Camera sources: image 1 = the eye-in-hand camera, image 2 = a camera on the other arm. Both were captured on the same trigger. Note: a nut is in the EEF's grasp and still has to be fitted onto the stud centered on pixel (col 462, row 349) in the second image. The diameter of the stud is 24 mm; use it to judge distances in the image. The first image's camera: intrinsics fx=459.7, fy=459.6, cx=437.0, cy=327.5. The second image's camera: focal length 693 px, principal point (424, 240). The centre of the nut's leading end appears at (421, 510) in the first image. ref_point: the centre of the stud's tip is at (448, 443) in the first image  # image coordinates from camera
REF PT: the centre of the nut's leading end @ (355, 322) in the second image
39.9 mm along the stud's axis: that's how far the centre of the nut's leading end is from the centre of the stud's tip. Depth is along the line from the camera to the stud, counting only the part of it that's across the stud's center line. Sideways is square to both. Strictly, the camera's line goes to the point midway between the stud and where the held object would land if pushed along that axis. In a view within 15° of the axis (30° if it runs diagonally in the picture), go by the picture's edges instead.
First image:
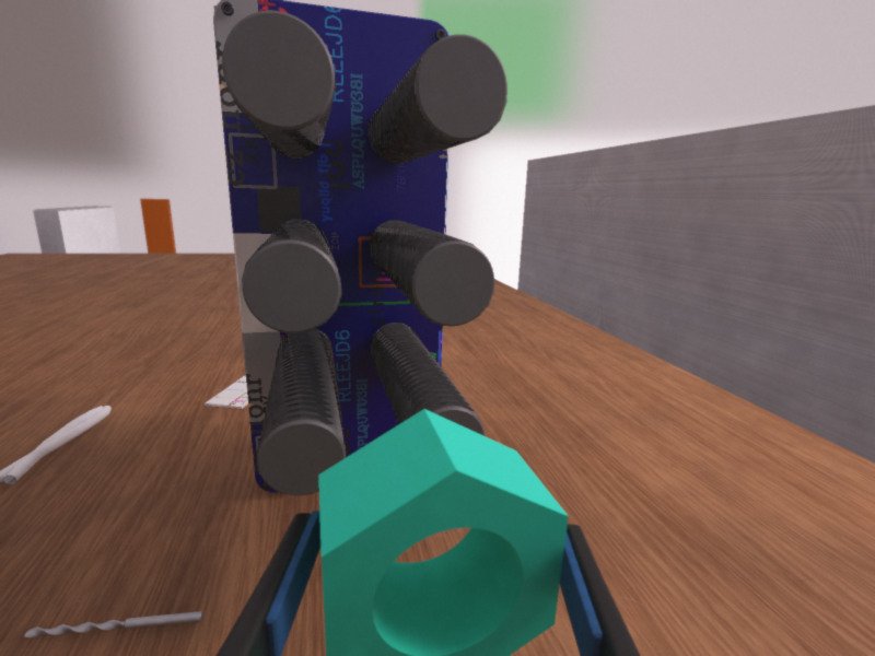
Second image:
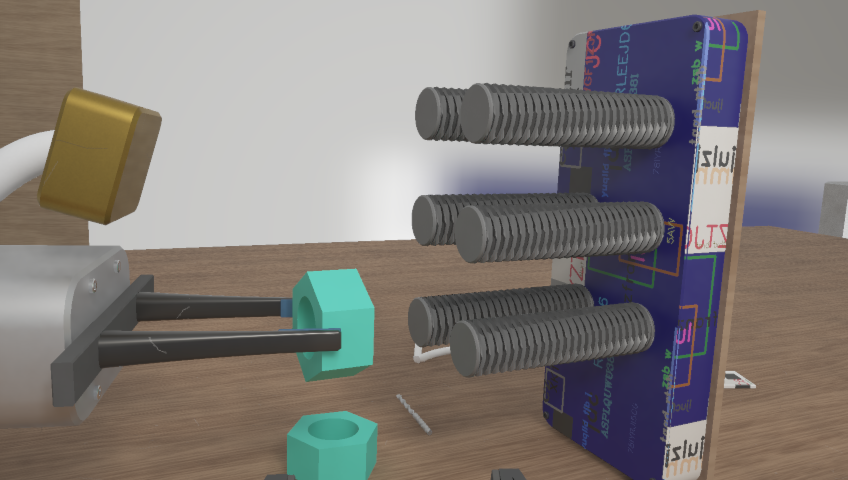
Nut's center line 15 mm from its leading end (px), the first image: (441, 568)
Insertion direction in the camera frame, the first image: [-0.26, -0.27, 0.93]
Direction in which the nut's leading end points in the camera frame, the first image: [-0.26, -0.27, 0.93]
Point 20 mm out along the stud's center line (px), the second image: (418, 354)
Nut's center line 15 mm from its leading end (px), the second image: (319, 326)
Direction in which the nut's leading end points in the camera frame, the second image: [0.89, -0.04, 0.45]
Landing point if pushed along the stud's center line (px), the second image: (443, 314)
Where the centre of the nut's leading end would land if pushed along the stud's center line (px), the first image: (389, 418)
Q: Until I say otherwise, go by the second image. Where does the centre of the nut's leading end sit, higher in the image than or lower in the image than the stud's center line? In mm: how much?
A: 15 mm higher
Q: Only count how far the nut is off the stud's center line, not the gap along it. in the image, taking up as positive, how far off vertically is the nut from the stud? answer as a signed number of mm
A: +15 mm
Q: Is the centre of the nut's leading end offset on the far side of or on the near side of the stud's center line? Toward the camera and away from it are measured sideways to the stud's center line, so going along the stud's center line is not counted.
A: Far side
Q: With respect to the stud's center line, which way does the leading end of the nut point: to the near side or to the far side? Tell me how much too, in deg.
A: 0 degrees
